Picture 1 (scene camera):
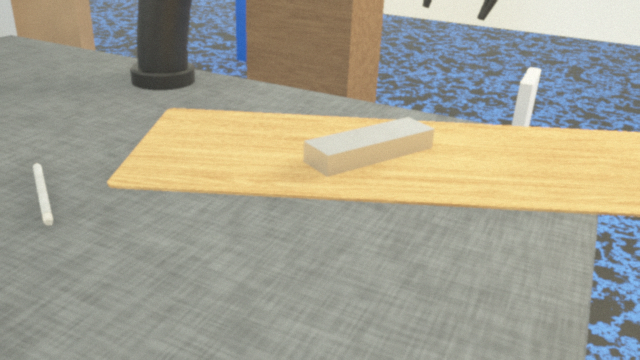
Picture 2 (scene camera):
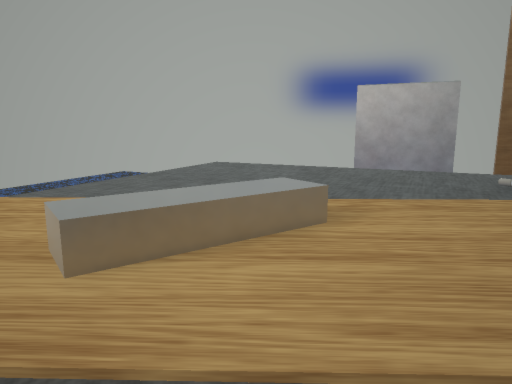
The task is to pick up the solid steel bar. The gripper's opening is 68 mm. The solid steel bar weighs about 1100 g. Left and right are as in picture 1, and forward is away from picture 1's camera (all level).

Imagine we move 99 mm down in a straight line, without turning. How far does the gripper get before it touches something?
All the way
